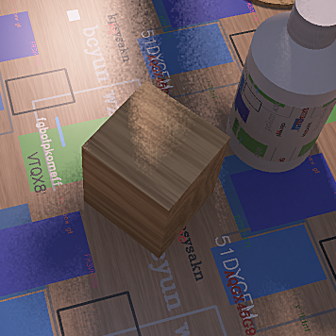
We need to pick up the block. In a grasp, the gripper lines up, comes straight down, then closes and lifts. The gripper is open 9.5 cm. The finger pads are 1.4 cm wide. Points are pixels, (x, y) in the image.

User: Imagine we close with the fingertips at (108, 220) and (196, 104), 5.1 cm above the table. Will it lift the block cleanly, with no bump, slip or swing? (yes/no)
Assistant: yes
